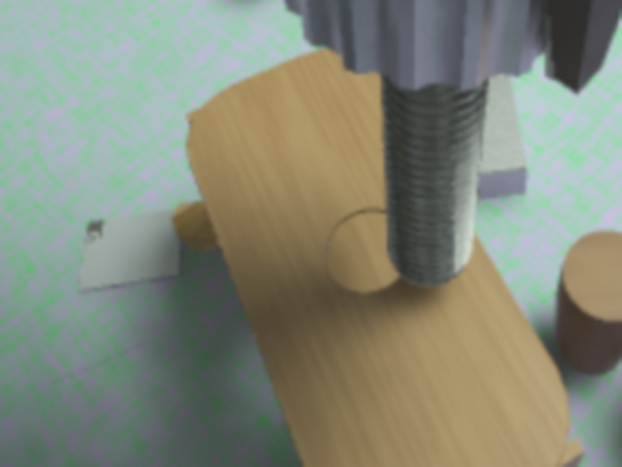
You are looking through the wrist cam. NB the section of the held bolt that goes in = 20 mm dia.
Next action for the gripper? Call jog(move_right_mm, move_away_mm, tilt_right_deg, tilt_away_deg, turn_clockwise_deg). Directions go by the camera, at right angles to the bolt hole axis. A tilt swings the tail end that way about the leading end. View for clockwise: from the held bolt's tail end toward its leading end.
jog(-14.1, 8.4, -6, -4, 0)
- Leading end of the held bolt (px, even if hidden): (429, 249)
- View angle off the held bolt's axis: 28.2°
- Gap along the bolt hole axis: 9.1 mm
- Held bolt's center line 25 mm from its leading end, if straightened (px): (420, 200)
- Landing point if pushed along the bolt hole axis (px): (431, 264)
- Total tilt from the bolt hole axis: 6.9°
